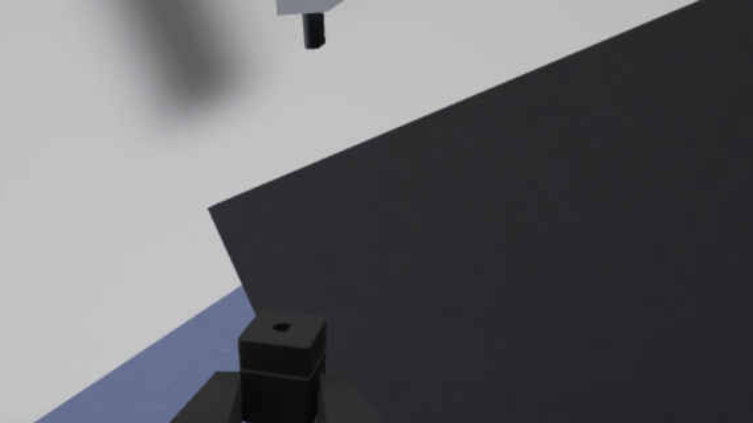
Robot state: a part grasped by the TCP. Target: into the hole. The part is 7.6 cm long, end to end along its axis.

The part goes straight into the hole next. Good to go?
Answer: No. Tilt the part's tail end 5° to the right and 9° away from the viewer, pivoting on its tip. Twist it 6° anticlockwise, as seen from its tail end. Shift the part 7.1 mm to the left and 1.6 mm toward the viewer. Then slide it straight in.

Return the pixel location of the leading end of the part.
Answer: (316, 46)

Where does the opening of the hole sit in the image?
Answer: (283, 326)

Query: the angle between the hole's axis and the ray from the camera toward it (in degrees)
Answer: 65

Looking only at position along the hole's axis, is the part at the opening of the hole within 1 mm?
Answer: no

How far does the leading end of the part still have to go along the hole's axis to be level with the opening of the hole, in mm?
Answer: 59.6 mm

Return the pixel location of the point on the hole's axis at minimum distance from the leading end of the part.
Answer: (279, 48)

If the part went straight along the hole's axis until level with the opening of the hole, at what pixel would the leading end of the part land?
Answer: (312, 323)

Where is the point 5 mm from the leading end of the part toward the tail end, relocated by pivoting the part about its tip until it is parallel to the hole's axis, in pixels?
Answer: (316, 17)

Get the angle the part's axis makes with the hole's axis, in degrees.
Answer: 10
